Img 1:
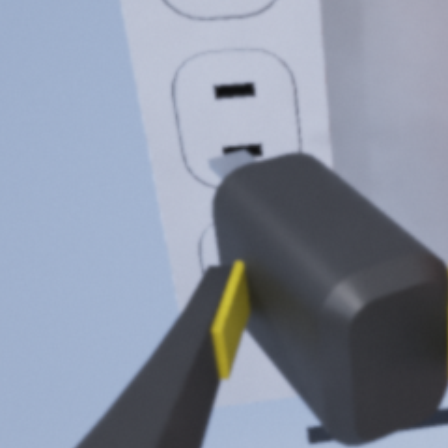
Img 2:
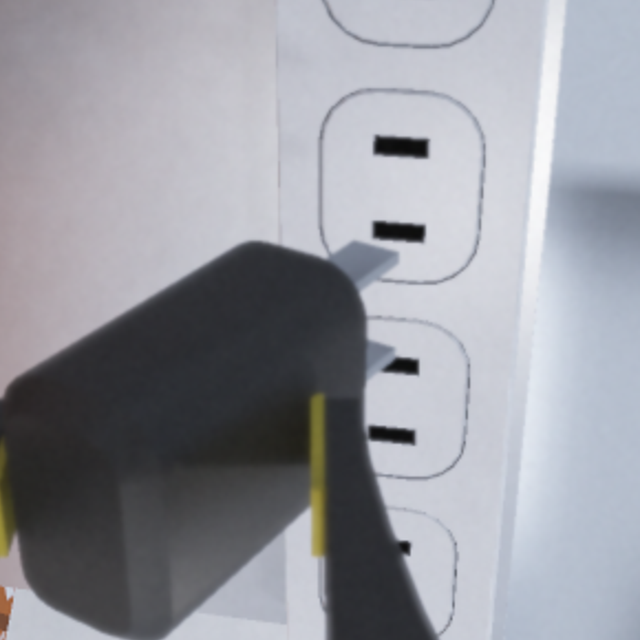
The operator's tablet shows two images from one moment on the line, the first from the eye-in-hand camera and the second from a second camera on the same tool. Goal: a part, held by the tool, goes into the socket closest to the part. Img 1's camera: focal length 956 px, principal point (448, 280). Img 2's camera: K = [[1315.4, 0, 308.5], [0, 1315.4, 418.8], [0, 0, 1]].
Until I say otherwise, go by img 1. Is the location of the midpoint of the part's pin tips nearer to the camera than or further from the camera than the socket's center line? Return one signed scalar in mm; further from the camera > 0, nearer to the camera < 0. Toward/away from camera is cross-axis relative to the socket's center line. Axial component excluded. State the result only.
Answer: -0.8

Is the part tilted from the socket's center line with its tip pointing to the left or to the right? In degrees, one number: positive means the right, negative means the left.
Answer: -21

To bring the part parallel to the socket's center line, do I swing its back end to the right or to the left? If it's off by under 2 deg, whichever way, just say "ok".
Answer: Left
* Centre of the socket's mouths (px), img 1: (238, 121)
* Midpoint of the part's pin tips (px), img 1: (231, 192)
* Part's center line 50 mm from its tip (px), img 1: (379, 343)
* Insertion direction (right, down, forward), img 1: [-0.20, -0.53, 0.83]
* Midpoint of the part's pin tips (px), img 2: (376, 298)
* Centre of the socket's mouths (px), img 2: (399, 190)
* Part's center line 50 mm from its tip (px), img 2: (105, 501)
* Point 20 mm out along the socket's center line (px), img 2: (377, 249)
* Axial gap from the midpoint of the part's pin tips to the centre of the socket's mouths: 32.0 mm
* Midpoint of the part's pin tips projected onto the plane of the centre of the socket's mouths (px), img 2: (412, 197)
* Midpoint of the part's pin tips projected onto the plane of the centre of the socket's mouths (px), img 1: (228, 118)

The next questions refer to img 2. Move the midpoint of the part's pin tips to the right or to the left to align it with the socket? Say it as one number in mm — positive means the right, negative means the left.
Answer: -2.1
